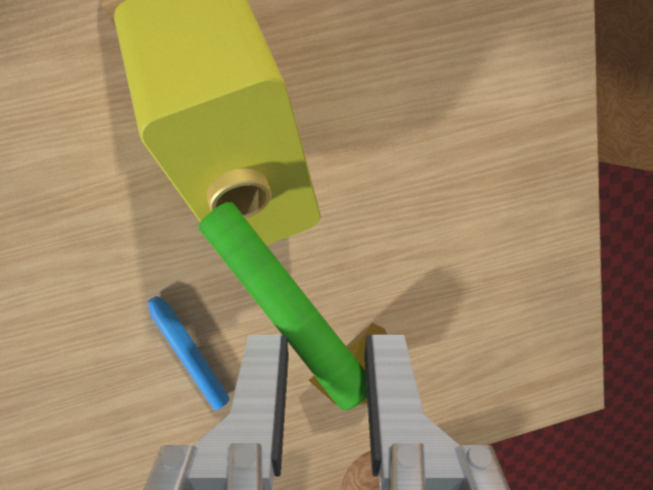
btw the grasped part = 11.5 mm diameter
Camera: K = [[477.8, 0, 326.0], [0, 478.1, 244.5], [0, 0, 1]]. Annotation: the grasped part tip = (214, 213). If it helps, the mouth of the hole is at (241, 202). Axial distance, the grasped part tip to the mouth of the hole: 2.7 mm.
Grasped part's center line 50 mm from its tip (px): (329, 359)
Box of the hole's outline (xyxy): [215, 185, 266, 218]
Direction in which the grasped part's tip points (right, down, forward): [-0.62, -0.78, 0.01]
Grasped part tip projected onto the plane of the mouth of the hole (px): (212, 206)
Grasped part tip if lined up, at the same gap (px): (244, 210)
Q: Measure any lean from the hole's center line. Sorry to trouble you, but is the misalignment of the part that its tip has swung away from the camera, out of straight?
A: No
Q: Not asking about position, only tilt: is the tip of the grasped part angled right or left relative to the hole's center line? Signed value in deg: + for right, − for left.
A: -21
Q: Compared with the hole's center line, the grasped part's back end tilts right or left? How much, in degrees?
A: Right, 21 deg
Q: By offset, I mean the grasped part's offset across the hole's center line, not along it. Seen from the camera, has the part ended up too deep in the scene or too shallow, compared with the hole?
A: Too shallow
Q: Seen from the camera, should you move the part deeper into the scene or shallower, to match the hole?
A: Deeper
